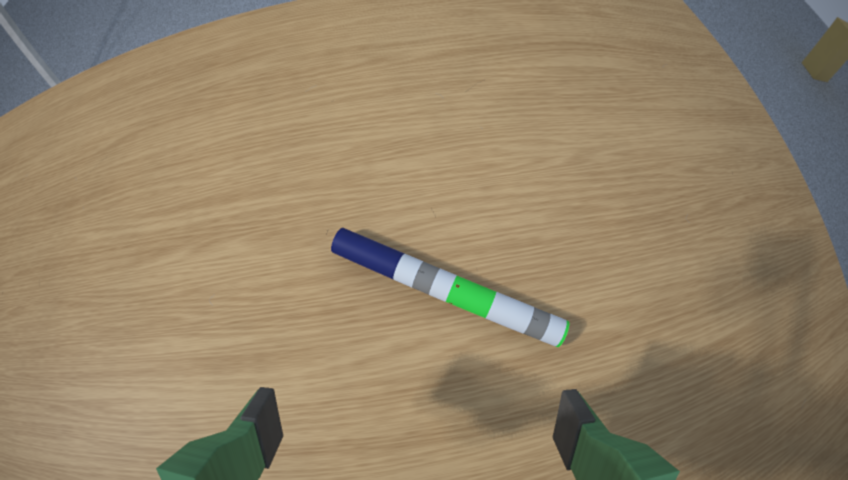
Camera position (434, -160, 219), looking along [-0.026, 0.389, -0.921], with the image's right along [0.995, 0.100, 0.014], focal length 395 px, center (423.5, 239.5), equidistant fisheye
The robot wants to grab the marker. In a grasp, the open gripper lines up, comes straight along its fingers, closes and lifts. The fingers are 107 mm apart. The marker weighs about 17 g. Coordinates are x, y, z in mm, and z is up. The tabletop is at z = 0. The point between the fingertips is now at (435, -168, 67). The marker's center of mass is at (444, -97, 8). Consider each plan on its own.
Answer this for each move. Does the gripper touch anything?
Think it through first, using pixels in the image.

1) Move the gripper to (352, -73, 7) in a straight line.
Path of the gripper's tip: (418, 421) to (299, 232)
Height above the table: 67 mm to 7 mm
After 108 mm, a finger hits the marker at (426, 281).
Answer: Yes.

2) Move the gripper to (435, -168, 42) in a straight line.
Path of the gripper's tip: (418, 421) to (418, 417)
Height above the table: 67 mm to 42 mm
Nothing is in the way.
Answer: No.

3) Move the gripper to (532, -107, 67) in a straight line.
Path of the gripper's tip: (418, 421) to (648, 284)
Height above the table: 67 mm to 67 mm
Nothing is in the way.
Answer: No.

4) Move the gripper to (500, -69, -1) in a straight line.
Path of the gripper's tip: (418, 421) to (540, 255)
Height above the table: 67 mm to -1 mm
After 106 mm, a finger hits the marker at (425, 284).
Answer: Yes.

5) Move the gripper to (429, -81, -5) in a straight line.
Path of the gripper's tip: (418, 421) to (424, 265)
Height above the table: 67 mm to -5 mm
After 72 mm, a finger hits the marker at (535, 324).
Answer: Yes.
